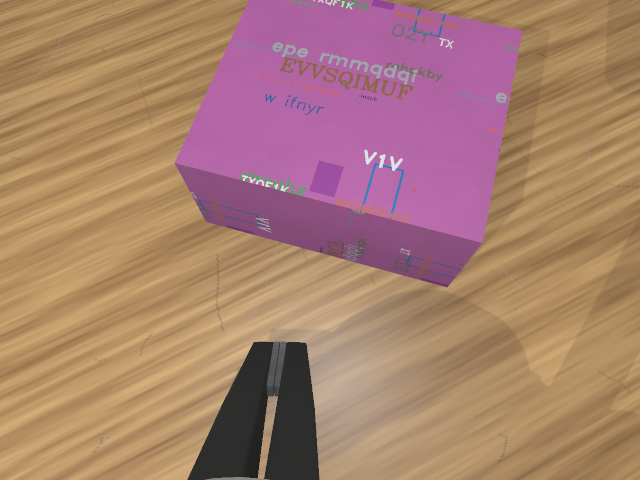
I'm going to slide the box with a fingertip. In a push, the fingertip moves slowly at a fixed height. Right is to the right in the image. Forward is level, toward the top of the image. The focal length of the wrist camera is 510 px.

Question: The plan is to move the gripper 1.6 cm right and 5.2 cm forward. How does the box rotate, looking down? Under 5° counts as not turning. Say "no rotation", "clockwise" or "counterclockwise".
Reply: no rotation

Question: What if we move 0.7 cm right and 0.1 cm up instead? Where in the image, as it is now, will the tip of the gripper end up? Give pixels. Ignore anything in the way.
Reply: [299, 346]

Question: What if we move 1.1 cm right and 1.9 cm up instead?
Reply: [310, 335]

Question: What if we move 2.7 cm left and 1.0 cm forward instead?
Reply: [206, 318]
